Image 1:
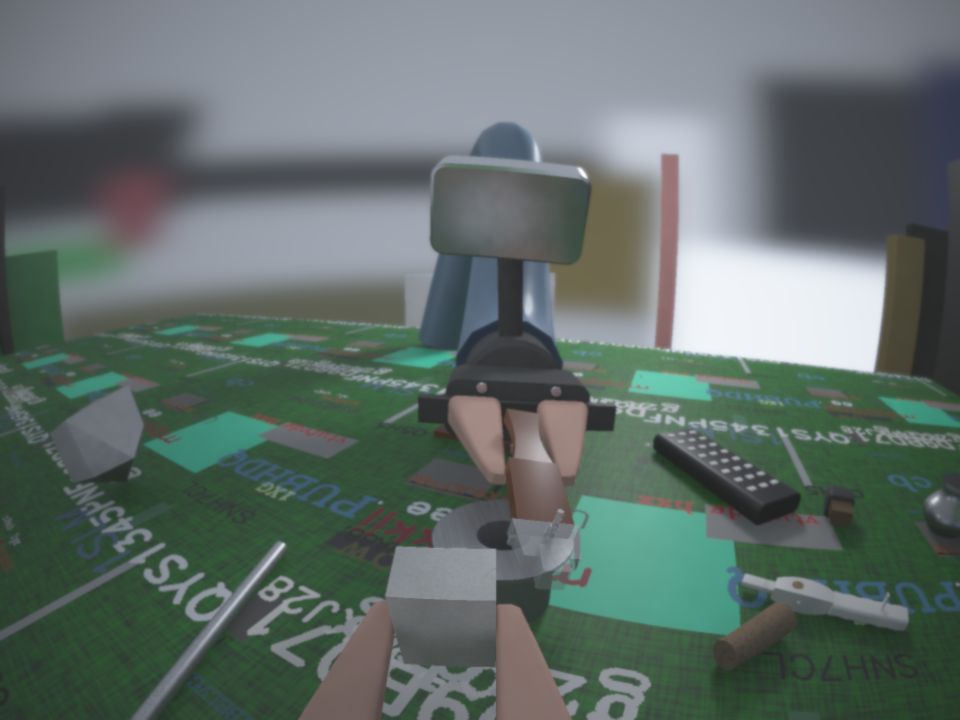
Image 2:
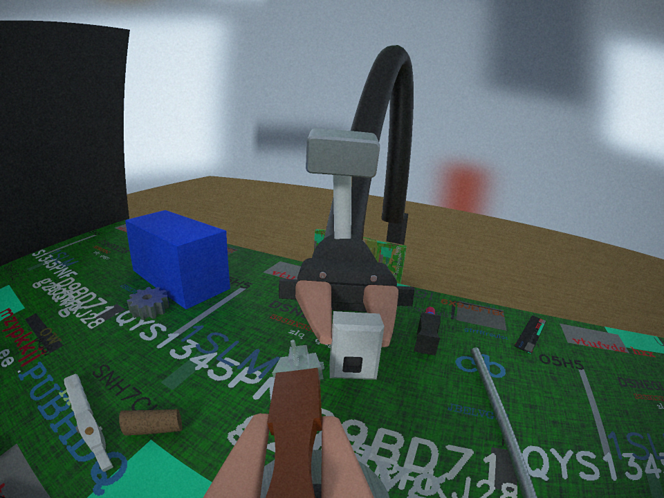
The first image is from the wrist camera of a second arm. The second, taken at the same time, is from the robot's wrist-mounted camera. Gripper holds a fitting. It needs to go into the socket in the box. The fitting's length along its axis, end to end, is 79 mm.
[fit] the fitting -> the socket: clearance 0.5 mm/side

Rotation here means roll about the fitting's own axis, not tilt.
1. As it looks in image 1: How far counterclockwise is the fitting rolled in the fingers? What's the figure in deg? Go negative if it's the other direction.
-9
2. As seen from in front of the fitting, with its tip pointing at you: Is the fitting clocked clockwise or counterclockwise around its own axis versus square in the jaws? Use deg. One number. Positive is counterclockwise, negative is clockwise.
-9
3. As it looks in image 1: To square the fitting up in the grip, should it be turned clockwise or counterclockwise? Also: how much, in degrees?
9° counterclockwise
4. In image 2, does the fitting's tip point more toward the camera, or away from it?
Away
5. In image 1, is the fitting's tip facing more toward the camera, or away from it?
Toward
